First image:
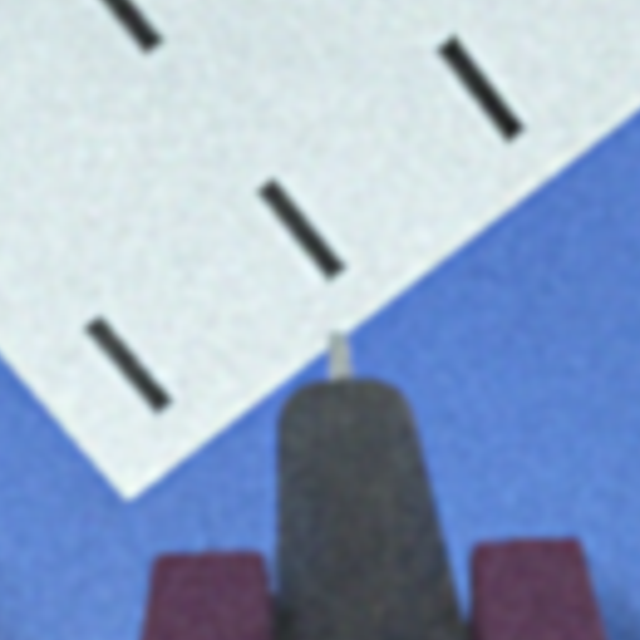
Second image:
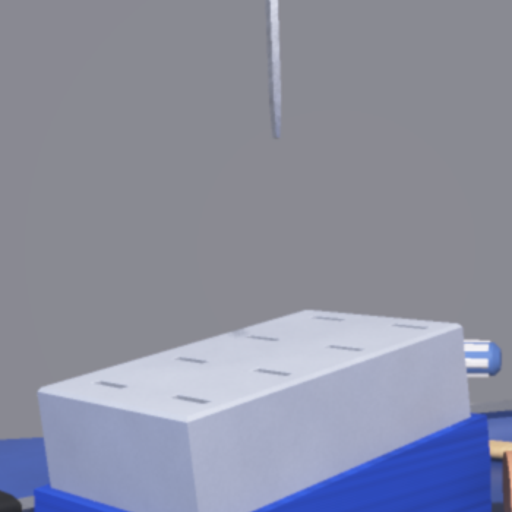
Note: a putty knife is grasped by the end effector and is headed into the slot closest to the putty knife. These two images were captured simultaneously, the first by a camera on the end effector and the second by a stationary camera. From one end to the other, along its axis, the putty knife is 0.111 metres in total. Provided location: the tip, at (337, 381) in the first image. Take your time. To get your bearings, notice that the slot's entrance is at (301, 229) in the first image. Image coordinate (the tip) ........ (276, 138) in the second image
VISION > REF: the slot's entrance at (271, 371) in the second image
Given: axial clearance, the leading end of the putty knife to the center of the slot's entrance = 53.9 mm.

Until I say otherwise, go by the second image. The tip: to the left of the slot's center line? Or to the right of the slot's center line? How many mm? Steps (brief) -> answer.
Tip at (276, 138), slot at (271, 371)
Gap along the axis ≈ 53.9 mm
Pushed straight in, it lands at (302, 370)
Its miss has a component of 30.4 px right
Scale that way ≈ 4.31 px/mm
Offset = 30.4 / 4.31 = 7.1 mm
Final answer: 7.1 mm right
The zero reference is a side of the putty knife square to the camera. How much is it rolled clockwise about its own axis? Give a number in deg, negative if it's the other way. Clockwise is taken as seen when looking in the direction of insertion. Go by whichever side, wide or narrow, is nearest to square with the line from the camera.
-6
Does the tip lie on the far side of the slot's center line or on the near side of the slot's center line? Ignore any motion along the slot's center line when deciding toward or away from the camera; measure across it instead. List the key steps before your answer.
The second image: tip at (276, 138), slot at (271, 371)
The first image: tip at (337, 381), slot at (301, 229)
Let g be the gap along the axis, d the offset away from the second image's camera, and s the offset to the right in the second image
s ≈ 7.0 mm
In the second image it looks 51.9 mm out along the axis: 0.97 g + 0.23 d = 51.9
In the first image it looks 11.3 mm out along the axis: 0.21 g - 0.93 d - 0.29 s = 11.3
Solving: g = 54.0 mm, d = -2.1 mm
Final answer: Near side
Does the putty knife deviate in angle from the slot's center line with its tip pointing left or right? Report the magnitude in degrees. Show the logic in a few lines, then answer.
Tip at (276, 138)
20 mm back along its center line: (273, 48)
If it were straight, that would be at (266, 48)
The difference has a component of 6.8 px right
At about 4.48 px/mm, that's 6.8 / 4.48 = 1.5 mm
Its tail end leans asin(1.5 / 20) = 4° that way, so its tip points left
Final answer: 4 degrees left
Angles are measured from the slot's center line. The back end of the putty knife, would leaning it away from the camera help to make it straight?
No
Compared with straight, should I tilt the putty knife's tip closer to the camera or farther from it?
Farther from the camera.
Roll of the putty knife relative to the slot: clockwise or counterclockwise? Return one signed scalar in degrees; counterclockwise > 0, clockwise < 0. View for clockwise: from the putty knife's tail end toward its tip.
-37
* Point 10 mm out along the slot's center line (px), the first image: (294, 248)
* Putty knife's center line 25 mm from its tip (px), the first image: (344, 443)
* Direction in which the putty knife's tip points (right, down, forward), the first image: [-0.09, -0.28, 0.96]
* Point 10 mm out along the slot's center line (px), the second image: (267, 329)
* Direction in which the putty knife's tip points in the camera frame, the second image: [0.03, 1.00, 0.07]
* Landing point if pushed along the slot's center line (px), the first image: (366, 252)
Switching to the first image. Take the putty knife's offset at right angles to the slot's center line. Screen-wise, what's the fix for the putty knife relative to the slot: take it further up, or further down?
Take it further up on the screen.
